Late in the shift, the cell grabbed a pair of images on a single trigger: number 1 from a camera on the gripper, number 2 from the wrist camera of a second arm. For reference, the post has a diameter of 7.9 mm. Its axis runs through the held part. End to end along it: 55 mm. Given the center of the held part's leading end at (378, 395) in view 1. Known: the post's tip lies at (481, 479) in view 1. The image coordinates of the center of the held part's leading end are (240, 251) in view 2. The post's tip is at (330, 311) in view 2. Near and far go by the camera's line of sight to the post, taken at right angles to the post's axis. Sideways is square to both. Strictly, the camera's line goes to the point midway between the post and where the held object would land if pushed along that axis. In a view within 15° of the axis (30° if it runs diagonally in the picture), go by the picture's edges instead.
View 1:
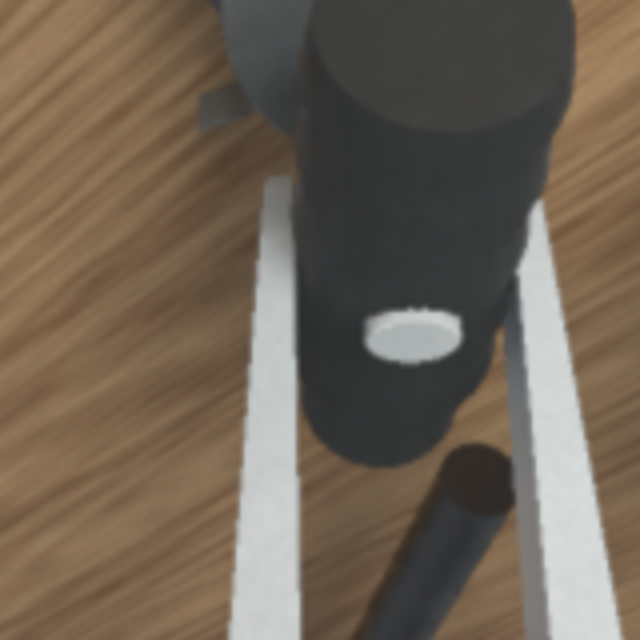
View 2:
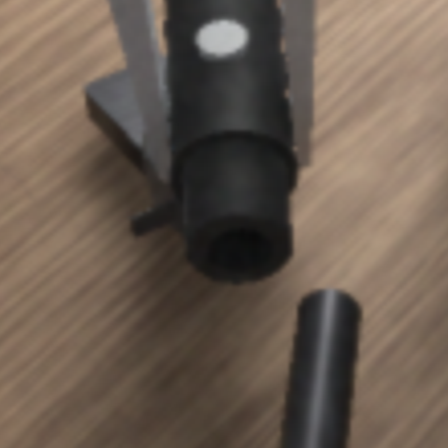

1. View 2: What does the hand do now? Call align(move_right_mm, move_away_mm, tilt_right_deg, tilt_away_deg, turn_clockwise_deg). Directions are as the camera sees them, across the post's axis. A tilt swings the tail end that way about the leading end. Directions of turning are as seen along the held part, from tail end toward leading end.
align(12.2, -3.1, 11, 6, 0)
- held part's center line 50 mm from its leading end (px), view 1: (435, 71)
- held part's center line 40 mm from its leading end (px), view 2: (224, 37)
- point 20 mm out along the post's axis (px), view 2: (342, 206)
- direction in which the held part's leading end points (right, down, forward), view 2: [0.13, 0.78, -0.62]
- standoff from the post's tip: 12 mm
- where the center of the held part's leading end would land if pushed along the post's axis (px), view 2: (228, 314)
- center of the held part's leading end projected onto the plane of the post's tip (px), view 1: (350, 461)
